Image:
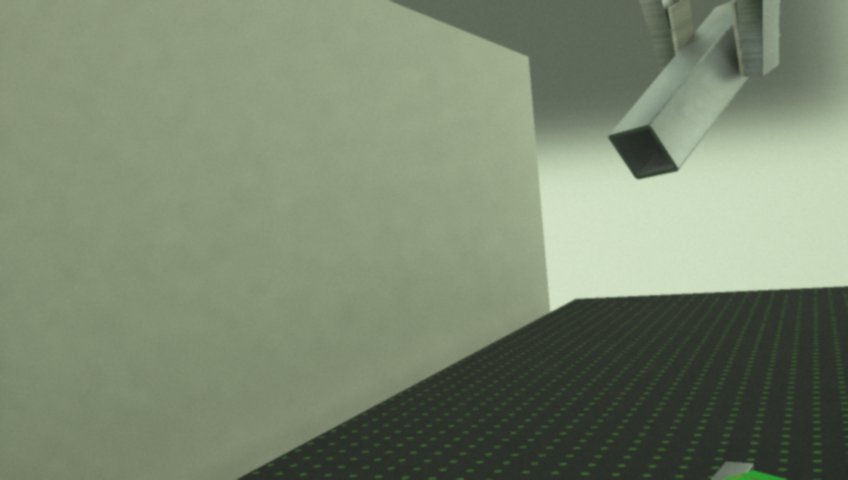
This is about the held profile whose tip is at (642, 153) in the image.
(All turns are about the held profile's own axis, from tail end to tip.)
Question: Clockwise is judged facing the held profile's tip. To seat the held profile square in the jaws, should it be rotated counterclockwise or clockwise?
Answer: Clockwise
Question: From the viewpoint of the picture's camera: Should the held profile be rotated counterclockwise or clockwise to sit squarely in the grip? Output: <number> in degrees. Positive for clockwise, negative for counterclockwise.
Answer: 15
